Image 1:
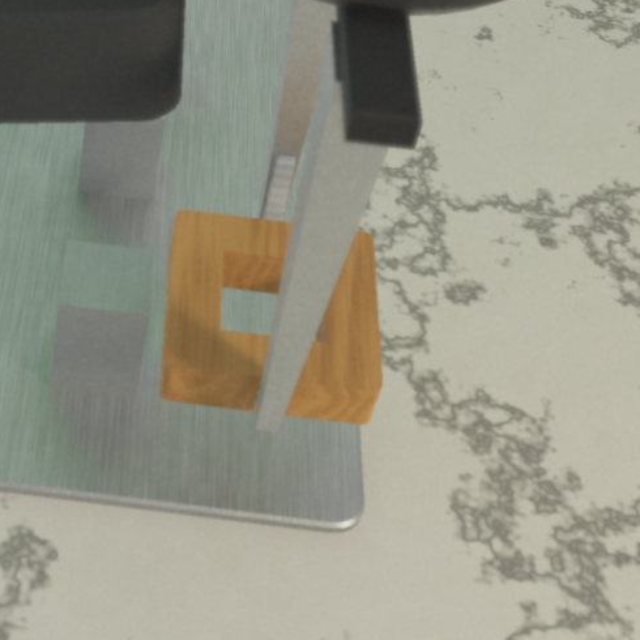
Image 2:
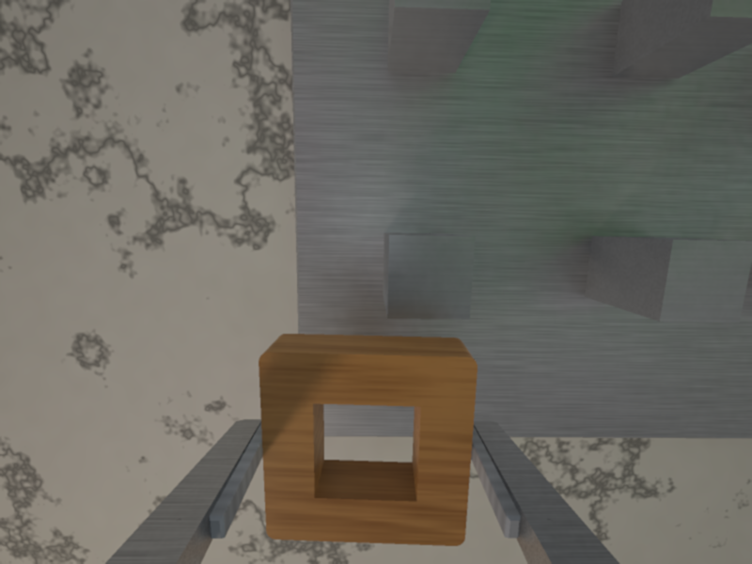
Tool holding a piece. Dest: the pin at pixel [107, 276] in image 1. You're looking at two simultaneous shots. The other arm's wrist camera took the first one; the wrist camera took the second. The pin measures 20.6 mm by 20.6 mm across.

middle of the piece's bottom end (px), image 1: (264, 331)
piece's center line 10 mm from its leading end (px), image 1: (272, 301)
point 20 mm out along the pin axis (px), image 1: (116, 213)
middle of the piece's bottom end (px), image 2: (368, 420)
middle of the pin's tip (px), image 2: (430, 278)
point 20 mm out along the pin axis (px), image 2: (449, 295)
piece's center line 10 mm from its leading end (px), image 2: (366, 447)
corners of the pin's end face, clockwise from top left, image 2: (389, 234), (475, 236), (469, 319), (387, 318)
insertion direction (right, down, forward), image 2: [-0.02, -0.17, 0.99]
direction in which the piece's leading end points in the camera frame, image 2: [0.02, -0.17, 0.99]
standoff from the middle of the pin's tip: 4.1 mm
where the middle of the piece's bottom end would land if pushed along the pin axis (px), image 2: (368, 411)
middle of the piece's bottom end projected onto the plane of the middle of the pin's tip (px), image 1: (261, 343)
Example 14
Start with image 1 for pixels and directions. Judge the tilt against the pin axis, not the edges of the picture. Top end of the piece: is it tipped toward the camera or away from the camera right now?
toward
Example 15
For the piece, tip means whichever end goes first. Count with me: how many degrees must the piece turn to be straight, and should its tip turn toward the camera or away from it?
2.3 degrees, toward the camera.
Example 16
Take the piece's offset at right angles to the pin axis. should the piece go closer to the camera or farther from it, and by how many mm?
farther from the camera, 11.2 mm
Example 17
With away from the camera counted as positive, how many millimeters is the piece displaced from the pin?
-11.2 mm
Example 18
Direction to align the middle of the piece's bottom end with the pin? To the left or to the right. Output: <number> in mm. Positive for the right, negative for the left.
-36.7
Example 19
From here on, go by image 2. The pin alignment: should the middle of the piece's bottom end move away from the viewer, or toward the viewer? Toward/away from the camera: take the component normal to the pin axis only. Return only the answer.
toward
